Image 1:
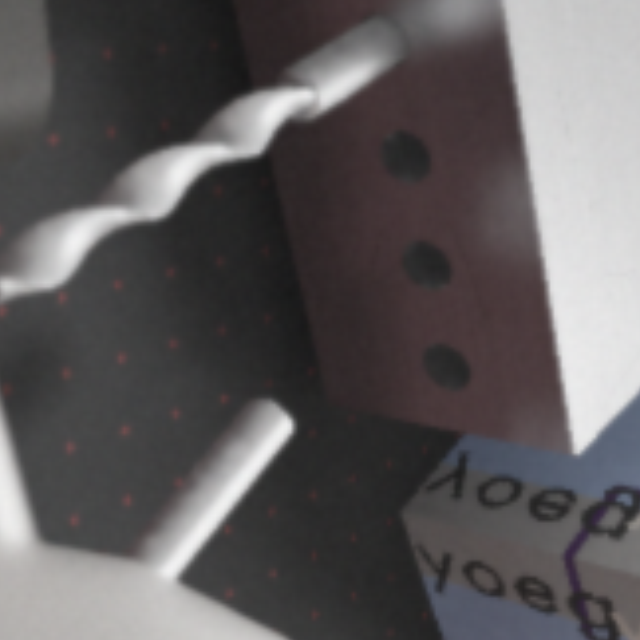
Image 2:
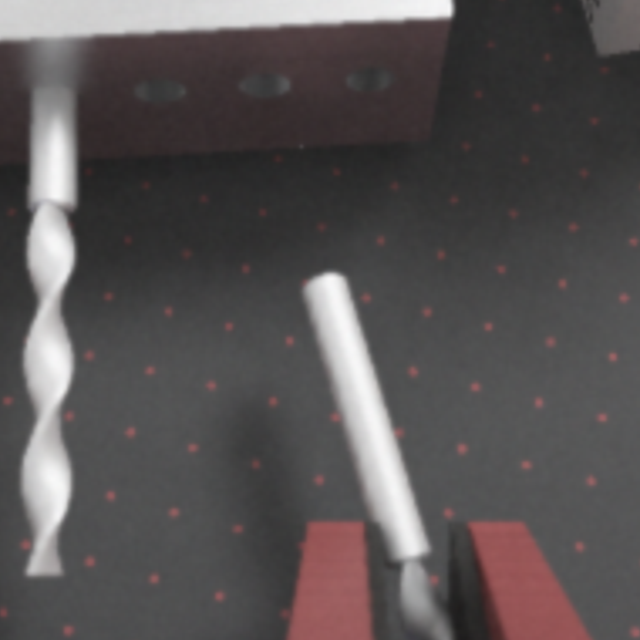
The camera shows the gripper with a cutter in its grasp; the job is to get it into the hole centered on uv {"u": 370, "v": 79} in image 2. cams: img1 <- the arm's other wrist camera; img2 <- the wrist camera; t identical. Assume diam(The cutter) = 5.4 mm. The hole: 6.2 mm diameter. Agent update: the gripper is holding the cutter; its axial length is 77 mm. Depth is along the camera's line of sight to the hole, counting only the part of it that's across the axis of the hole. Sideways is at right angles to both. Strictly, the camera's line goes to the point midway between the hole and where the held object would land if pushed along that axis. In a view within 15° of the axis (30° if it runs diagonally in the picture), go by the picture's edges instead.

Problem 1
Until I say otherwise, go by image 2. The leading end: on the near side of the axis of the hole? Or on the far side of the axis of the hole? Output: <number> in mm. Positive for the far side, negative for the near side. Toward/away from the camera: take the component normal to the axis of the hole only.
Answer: 3.8

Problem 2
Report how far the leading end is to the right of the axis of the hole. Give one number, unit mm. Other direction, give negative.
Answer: -7.7

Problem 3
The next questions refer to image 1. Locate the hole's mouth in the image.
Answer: (446, 367)

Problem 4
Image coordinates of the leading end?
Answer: (272, 413)

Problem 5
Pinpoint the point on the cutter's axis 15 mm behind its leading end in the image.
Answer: (191, 513)

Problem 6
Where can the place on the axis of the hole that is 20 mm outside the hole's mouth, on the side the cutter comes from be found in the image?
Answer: (345, 457)

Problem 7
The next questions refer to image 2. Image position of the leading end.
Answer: (322, 281)

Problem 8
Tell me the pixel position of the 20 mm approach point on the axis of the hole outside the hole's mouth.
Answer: (382, 228)

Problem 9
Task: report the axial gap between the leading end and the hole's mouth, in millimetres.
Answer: 24.9

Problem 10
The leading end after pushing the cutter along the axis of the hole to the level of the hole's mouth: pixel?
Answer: (310, 98)

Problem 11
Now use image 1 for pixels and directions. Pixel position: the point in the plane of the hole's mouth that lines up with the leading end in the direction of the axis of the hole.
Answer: (403, 305)

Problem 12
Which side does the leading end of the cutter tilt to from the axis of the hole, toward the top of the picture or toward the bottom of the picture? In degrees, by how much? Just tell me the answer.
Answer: 9 degrees up
